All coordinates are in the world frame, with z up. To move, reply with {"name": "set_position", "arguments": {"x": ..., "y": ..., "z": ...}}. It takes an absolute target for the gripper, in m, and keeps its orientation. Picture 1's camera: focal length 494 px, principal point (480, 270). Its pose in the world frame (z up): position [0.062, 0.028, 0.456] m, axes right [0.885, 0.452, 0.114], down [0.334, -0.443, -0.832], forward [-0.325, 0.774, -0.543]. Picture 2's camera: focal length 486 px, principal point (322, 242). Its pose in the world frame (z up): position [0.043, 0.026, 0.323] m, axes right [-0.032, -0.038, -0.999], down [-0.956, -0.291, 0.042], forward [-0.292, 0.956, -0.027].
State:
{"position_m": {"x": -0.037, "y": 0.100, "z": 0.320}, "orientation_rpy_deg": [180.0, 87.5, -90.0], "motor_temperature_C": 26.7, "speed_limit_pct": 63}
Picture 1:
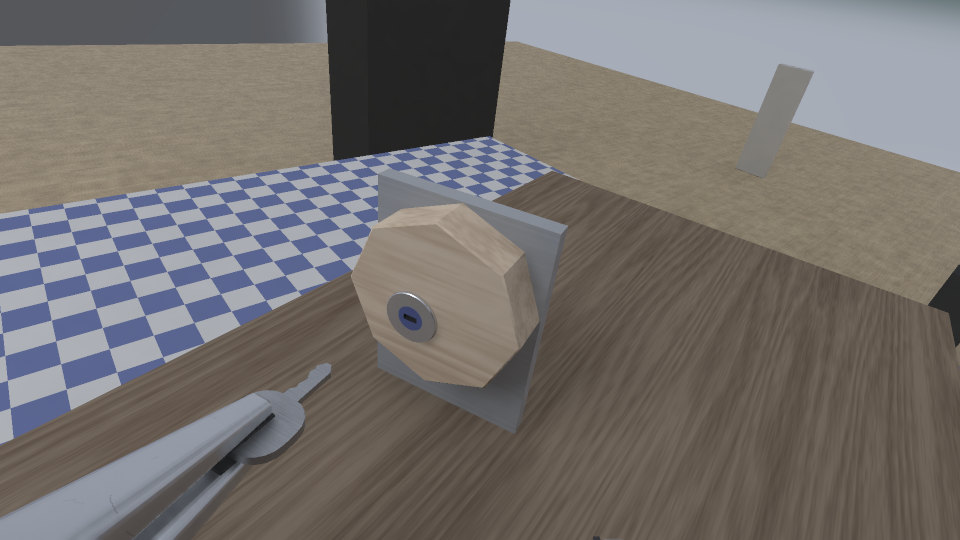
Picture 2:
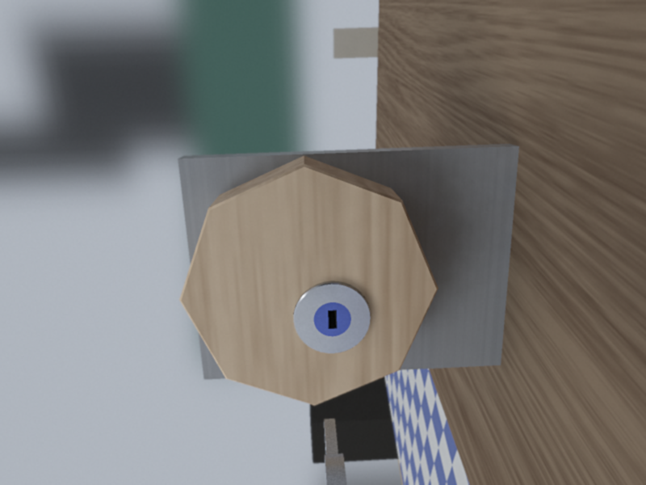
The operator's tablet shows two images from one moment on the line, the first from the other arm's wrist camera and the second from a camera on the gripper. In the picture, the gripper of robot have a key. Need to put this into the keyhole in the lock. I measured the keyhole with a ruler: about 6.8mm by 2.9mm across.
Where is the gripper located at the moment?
{"x": -0.037, "y": 0.100, "z": 0.320}
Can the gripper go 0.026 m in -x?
{"name": "set_position", "arguments": {"x": -0.063, "y": 0.100, "z": 0.320}}
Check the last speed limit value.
63%
